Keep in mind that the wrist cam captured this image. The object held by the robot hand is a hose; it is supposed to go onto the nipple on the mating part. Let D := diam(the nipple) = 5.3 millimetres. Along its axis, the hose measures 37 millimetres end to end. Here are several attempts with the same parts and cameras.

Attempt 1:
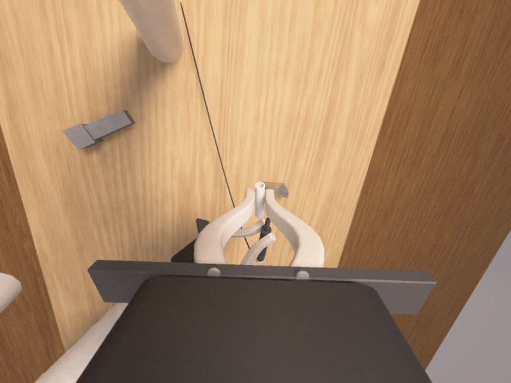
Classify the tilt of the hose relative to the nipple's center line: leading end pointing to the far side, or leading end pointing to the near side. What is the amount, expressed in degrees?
Near side, 7°
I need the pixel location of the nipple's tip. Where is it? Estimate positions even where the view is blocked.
(268, 219)
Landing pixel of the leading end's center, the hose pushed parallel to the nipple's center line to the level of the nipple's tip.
(258, 218)
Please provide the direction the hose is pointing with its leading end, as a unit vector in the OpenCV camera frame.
[0.00, 0.72, 0.69]
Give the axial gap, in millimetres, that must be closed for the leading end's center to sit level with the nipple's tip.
7 mm

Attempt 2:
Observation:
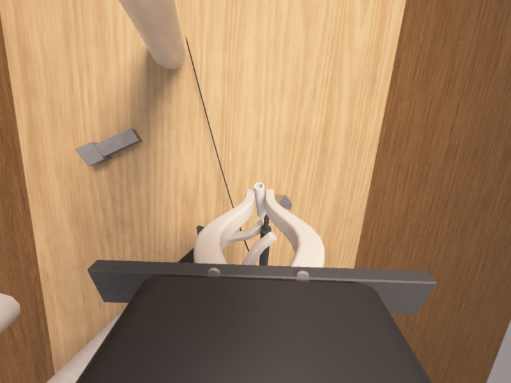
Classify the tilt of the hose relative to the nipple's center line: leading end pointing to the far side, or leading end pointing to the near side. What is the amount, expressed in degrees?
Far side, 3°
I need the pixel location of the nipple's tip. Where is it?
(266, 215)
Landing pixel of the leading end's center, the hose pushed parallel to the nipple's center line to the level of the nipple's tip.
(261, 215)
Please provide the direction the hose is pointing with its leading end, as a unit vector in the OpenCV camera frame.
[0.07, 0.69, 0.72]
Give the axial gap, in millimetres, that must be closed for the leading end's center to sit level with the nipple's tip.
3 mm

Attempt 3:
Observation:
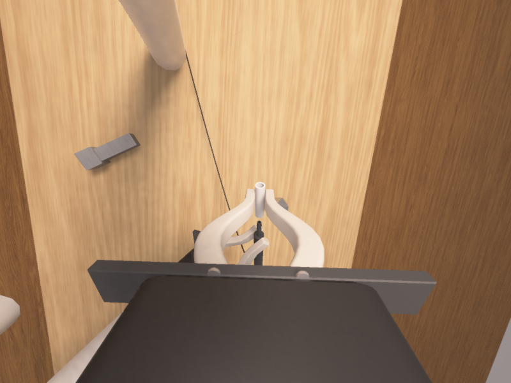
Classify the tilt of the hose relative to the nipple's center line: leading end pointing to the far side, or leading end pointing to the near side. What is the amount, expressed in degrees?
0°
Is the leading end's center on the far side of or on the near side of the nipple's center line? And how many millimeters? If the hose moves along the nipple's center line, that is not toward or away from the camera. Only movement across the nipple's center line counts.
0 mm
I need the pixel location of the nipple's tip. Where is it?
(259, 222)
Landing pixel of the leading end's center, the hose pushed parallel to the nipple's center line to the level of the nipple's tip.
(259, 222)
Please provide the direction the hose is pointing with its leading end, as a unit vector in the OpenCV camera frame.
[0.00, 0.72, 0.69]
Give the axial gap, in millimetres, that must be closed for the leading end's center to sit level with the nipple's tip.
11 mm

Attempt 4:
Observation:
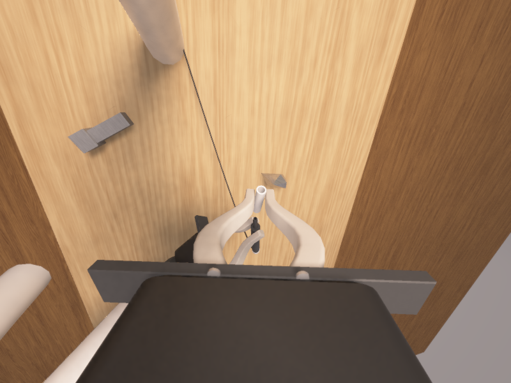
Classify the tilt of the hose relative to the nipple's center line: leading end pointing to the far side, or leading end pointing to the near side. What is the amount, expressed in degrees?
Far side, 4°
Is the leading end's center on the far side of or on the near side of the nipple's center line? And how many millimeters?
0 mm
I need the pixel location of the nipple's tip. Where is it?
(255, 218)
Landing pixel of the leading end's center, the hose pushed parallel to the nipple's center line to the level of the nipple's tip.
(256, 218)
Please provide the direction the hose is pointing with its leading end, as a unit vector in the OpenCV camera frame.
[-0.10, 0.50, 0.86]
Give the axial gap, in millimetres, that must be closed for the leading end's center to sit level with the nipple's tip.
21 mm
